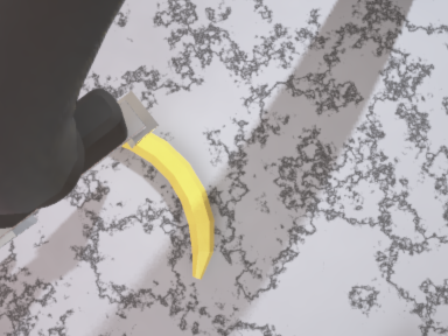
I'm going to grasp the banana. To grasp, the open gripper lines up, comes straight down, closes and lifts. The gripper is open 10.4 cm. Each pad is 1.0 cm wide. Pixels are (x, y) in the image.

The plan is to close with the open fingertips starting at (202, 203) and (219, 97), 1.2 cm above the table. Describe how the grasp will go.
A finger hits the banana on the way in.
